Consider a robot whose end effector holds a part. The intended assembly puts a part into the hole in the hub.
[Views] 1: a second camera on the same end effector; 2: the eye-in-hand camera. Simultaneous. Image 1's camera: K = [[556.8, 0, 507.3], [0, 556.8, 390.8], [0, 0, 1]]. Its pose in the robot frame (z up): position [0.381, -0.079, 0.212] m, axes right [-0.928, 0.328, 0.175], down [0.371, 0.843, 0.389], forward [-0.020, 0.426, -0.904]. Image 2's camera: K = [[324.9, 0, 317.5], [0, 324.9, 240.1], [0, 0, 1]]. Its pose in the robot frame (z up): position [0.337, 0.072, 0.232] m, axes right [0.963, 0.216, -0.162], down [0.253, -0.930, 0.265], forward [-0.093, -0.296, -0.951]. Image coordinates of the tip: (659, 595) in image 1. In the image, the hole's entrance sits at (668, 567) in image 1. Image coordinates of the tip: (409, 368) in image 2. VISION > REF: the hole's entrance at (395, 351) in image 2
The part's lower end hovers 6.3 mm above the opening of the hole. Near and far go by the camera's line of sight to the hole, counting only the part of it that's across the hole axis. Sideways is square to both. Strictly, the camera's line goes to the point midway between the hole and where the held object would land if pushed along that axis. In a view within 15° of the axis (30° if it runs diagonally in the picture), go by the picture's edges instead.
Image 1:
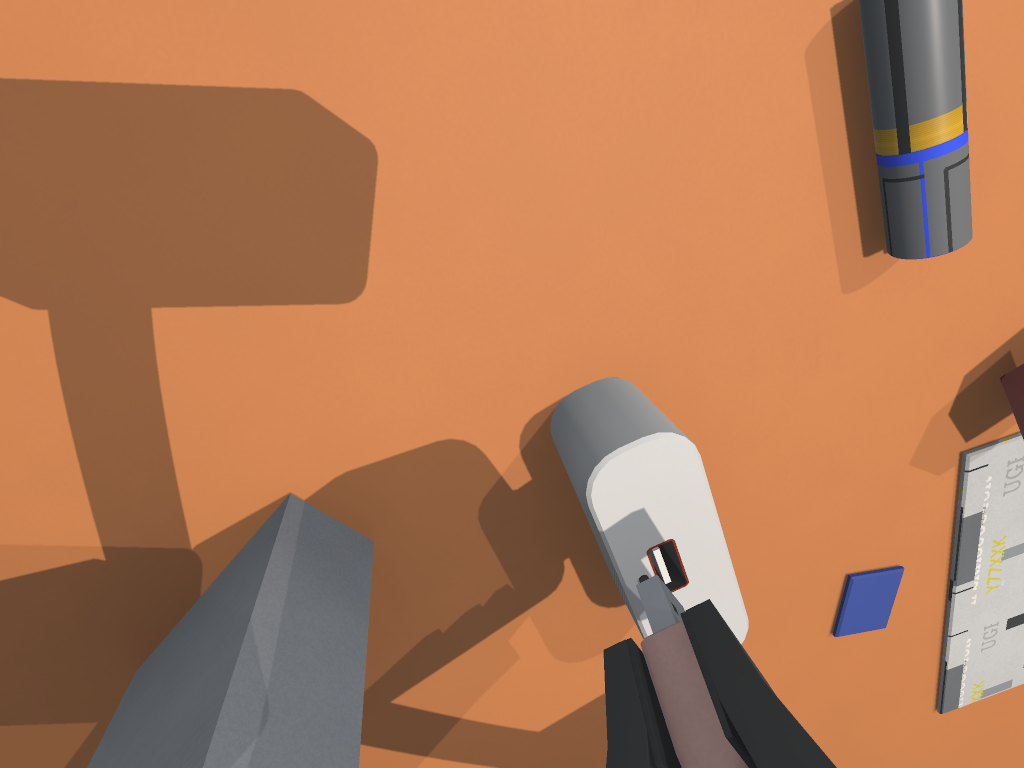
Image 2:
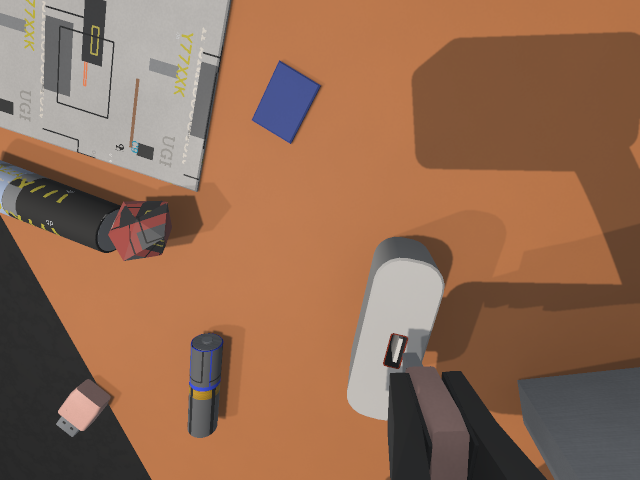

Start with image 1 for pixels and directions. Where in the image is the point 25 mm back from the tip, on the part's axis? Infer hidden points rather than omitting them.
(713, 731)
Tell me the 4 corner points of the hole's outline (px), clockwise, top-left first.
(647, 550), (672, 539), (687, 583), (664, 594)
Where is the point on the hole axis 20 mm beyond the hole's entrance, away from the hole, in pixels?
(719, 647)
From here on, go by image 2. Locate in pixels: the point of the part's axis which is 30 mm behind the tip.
(441, 442)
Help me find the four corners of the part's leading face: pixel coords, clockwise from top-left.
(402, 352), (416, 351), (415, 384), (402, 385)
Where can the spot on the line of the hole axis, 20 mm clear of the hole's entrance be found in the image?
(399, 392)
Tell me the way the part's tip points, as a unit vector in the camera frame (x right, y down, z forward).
[0.02, -0.20, 0.98]
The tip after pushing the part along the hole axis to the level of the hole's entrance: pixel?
(407, 357)
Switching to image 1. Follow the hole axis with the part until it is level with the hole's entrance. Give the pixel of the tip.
(646, 572)
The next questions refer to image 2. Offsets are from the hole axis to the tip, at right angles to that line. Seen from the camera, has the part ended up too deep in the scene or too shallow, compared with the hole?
Too deep
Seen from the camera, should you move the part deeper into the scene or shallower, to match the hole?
Shallower
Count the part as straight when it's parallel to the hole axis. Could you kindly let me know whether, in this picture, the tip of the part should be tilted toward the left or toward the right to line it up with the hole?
The tip should be tilted toward the right.
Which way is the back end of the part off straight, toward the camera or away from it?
Toward the camera, by 2°.
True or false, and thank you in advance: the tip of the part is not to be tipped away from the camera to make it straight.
True
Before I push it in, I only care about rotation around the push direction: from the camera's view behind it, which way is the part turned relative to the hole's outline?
Counterclockwise
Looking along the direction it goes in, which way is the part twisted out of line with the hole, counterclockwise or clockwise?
It's twisted 13° counterclockwise out of line.
